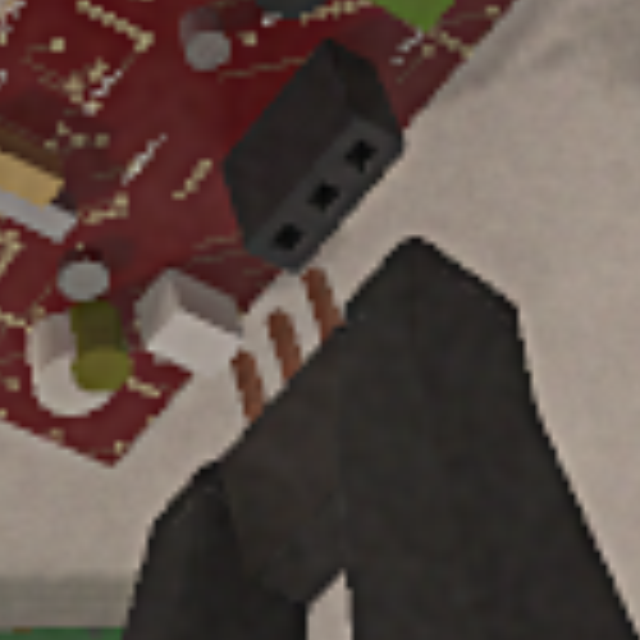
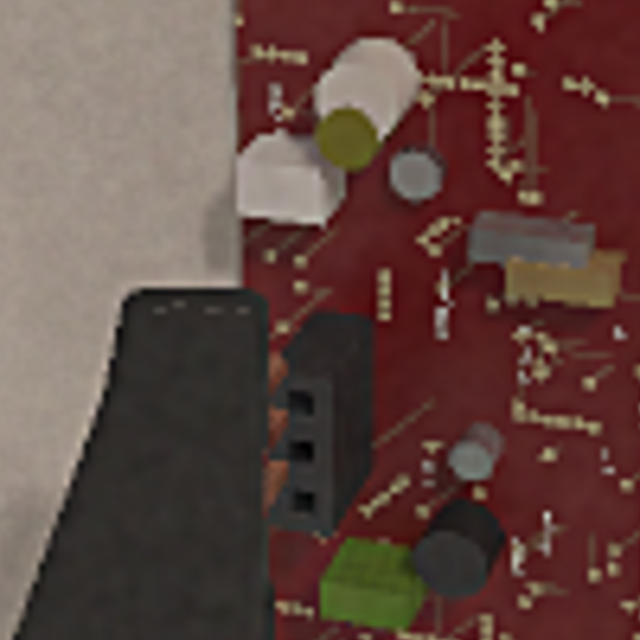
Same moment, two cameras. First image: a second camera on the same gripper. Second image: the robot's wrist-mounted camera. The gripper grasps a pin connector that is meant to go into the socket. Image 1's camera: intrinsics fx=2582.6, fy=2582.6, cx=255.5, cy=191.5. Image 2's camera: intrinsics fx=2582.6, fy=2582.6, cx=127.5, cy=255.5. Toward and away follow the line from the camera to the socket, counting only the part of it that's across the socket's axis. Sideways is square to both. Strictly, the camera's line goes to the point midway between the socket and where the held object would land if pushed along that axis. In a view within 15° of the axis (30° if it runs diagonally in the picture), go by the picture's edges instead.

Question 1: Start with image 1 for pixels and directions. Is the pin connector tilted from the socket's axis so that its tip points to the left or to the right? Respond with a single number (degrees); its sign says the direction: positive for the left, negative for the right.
0
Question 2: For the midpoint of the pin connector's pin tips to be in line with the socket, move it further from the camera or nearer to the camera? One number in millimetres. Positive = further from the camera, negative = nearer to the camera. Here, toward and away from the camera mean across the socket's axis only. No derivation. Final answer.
-4.3
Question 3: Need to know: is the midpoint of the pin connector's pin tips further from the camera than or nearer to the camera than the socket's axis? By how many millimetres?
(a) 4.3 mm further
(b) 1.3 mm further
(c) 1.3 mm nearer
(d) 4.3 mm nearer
a
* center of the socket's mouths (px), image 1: [325, 198]
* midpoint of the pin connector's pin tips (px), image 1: [277, 316]
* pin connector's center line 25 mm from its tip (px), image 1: [339, 516]
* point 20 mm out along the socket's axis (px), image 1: [377, 345]
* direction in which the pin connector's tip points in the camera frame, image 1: [-0.19, -0.58, 0.79]
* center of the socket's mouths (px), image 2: [299, 454]
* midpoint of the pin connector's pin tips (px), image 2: [279, 416]
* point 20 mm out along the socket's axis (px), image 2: [221, 569]
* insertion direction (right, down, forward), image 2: [0.38, -0.41, 0.83]
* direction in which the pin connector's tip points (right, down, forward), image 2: [0.38, -0.42, 0.82]
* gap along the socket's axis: 7.9 mm
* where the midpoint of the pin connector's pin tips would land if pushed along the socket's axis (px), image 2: [309, 374]
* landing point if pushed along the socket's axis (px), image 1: [259, 260]
